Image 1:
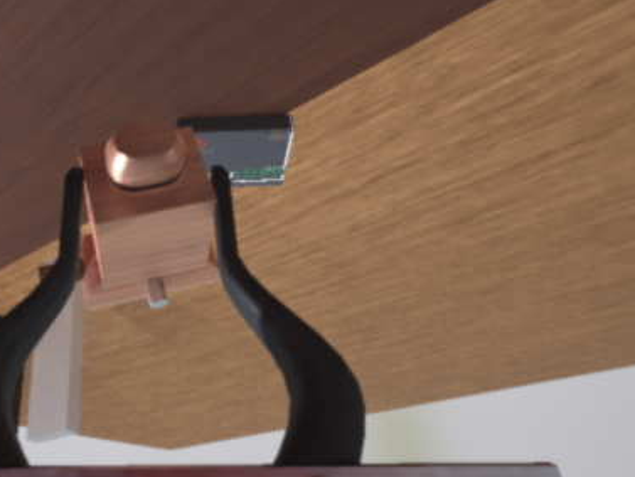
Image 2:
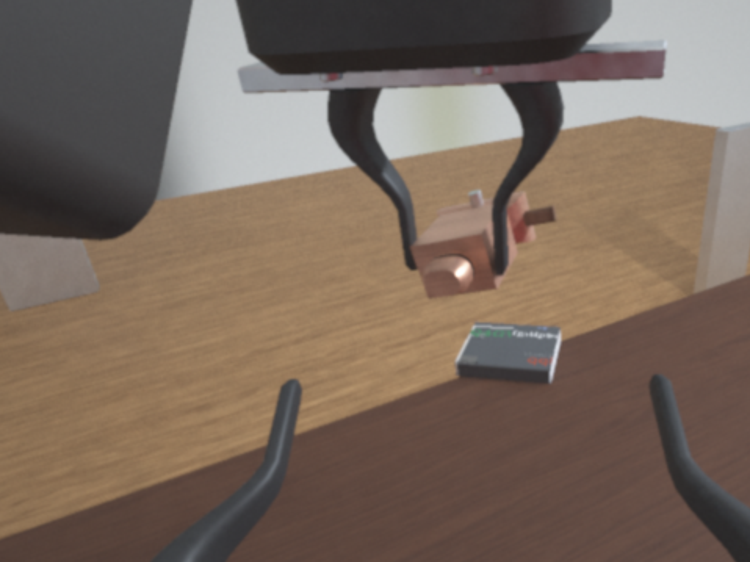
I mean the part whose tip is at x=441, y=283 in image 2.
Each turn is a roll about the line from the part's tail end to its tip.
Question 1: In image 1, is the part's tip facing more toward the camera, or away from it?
toward

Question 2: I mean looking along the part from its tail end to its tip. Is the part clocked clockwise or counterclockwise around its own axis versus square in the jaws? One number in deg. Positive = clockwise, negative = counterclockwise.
13
